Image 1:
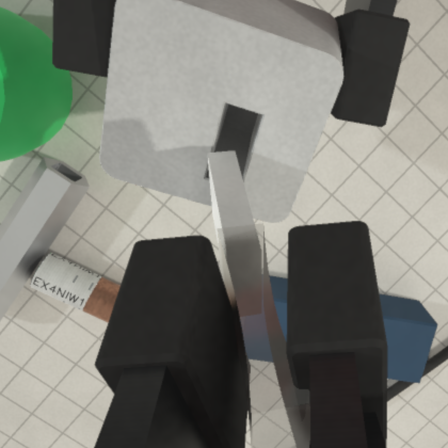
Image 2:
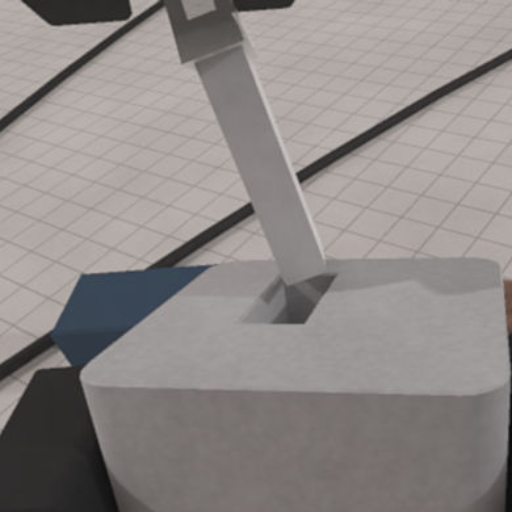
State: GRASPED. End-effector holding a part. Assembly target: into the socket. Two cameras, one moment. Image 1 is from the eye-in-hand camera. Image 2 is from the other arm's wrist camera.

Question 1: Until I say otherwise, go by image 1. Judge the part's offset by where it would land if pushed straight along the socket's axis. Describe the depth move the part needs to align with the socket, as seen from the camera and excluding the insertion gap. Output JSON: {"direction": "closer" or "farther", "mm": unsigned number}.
{"direction": "closer", "mm": 5.7}

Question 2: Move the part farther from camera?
No

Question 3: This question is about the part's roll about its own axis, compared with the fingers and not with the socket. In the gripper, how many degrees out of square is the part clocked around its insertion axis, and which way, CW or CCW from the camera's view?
10° CW

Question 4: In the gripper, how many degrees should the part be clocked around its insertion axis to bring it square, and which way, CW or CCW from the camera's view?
10° CCW

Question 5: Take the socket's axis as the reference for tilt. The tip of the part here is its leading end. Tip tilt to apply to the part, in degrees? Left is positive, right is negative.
-16°

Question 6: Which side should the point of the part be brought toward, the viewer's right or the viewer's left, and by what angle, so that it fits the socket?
The viewer's right, 16°

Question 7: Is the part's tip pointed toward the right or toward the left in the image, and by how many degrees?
Toward the left, 16°

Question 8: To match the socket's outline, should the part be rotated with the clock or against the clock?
with
